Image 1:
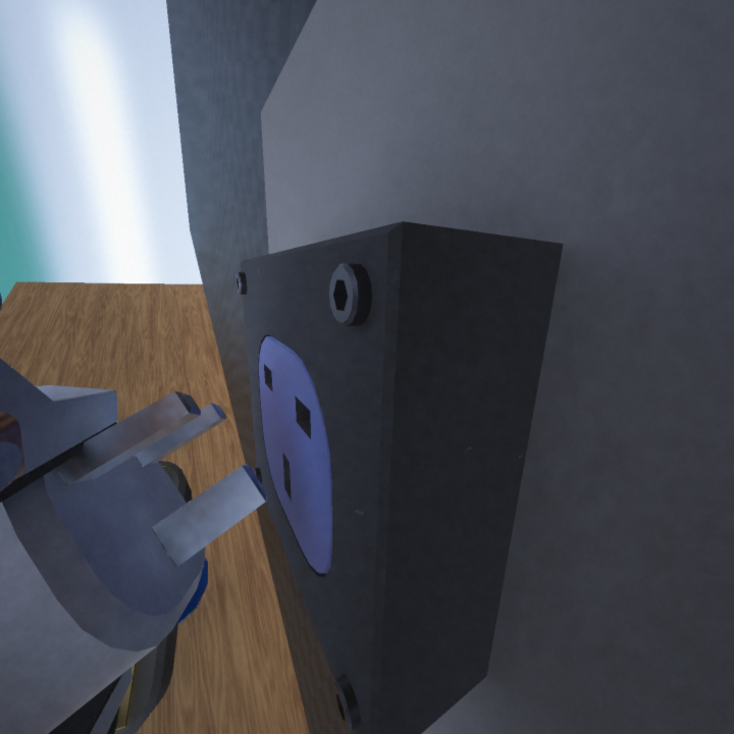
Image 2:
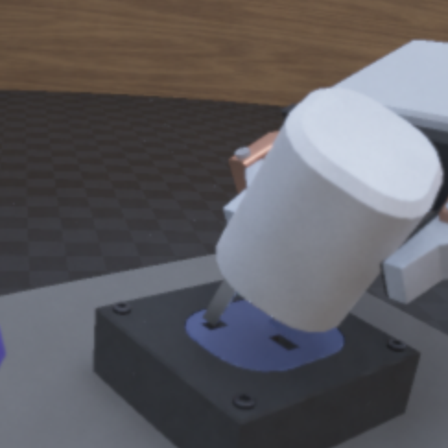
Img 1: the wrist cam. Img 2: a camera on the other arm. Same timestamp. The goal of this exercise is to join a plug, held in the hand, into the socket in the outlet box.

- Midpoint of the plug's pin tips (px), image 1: (235, 447)
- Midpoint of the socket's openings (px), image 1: (285, 441)
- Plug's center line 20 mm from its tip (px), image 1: (129, 517)
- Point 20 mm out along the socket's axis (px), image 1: (158, 470)
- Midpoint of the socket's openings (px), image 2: (265, 330)
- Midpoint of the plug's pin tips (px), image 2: (259, 312)
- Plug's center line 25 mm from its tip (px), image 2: (300, 251)
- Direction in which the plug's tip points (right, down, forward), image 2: [-0.43, 0.62, 0.66]
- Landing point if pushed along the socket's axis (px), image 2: (255, 338)
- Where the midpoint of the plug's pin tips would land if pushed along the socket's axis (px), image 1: (277, 438)
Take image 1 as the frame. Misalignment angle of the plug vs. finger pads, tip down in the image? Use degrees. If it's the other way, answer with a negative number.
-33
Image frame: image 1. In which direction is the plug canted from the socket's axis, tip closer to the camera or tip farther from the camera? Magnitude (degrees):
15 deg closer
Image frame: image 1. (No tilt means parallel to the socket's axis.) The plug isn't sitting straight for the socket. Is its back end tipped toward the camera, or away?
Away
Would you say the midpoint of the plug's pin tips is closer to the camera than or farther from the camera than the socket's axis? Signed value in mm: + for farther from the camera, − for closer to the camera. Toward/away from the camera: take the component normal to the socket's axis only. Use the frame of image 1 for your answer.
+6.1
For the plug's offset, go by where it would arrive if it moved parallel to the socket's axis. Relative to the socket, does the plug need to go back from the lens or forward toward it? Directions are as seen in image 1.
Forward toward the lens, 6.1 mm.
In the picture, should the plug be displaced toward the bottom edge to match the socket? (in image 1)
Yes
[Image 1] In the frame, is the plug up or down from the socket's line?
It's up from the line in the frame.
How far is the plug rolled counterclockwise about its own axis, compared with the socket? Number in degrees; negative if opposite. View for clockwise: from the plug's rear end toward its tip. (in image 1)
+30
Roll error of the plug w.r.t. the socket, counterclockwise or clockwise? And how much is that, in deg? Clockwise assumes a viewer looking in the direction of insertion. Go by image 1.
30 deg counterclockwise
